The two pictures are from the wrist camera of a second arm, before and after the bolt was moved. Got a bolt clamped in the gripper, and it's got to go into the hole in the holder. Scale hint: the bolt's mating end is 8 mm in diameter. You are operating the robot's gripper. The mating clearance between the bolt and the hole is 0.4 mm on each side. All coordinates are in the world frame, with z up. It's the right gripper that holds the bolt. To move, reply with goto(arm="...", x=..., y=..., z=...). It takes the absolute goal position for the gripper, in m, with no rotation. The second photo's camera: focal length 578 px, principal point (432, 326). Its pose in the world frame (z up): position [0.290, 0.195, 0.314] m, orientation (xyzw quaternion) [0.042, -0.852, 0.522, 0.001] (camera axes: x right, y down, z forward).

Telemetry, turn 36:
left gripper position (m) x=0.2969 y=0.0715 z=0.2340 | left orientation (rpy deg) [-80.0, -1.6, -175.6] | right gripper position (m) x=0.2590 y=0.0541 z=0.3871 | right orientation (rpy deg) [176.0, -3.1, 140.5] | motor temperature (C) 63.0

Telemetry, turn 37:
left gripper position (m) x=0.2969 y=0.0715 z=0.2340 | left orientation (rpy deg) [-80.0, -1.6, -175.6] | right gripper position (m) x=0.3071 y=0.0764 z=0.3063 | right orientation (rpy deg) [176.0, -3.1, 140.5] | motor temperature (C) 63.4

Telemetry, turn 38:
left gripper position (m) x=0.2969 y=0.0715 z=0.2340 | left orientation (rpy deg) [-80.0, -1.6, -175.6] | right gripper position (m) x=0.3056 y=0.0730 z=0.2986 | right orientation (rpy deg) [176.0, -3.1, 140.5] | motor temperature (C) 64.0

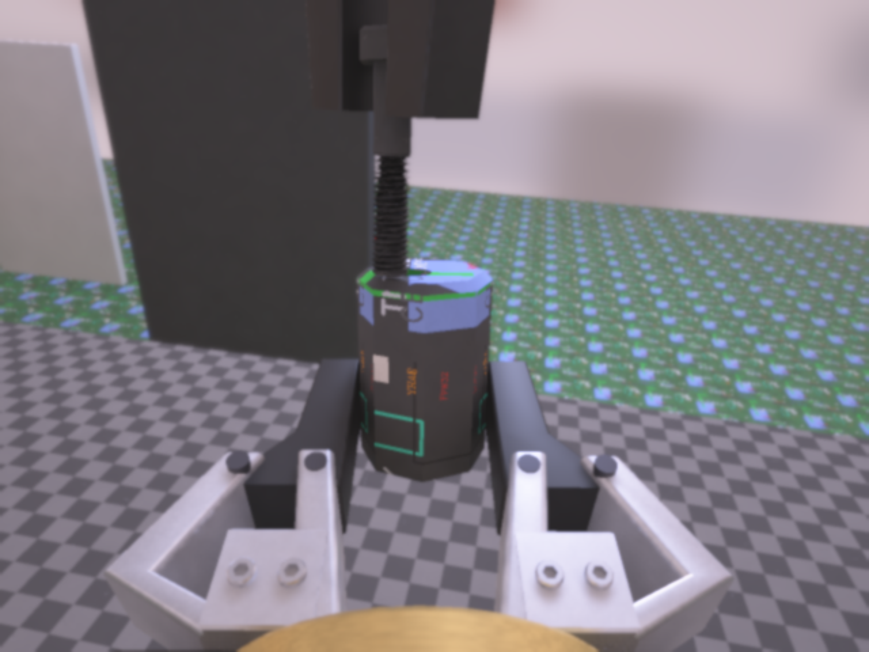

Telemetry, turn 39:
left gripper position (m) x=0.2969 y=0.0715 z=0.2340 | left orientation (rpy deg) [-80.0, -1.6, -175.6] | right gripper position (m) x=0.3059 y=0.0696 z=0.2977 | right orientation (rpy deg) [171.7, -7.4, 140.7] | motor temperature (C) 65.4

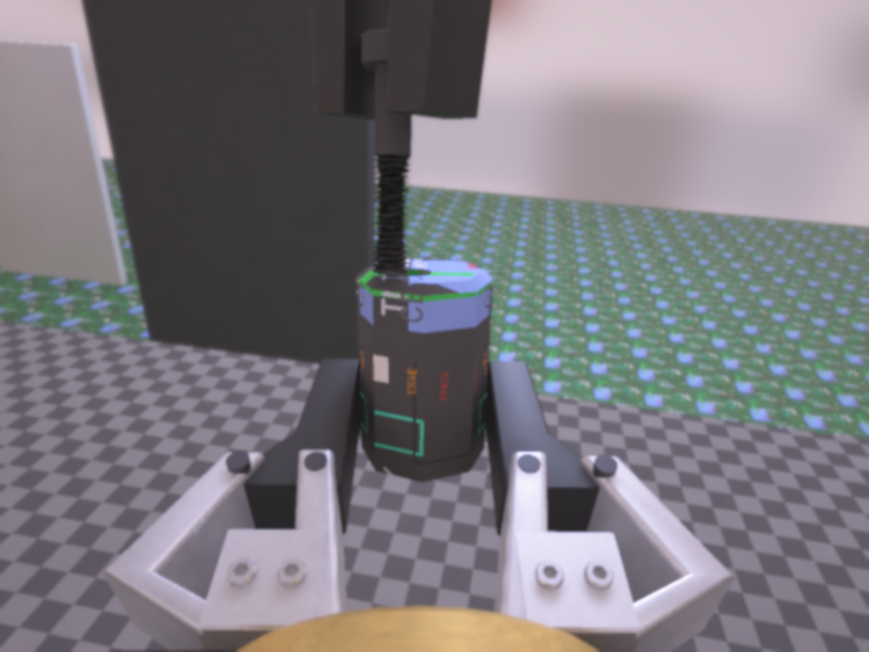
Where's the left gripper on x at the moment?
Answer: 0.2969 m
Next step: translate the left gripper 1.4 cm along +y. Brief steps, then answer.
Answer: Now at x=0.2969 y=0.0715 z=0.2340
Move by x=0.0000 y=0.0140 z=0.0000
x: 0.2969 + 0.0000 = 0.2969
y: 0.0715 + 0.0140 = 0.0855
z: 0.2340 + 0.0000 = 0.2340
=> goto(arm="left", x=0.2969, y=0.0855, z=0.2340)
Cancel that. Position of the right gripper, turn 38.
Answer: x=0.3056 y=0.0730 z=0.2986
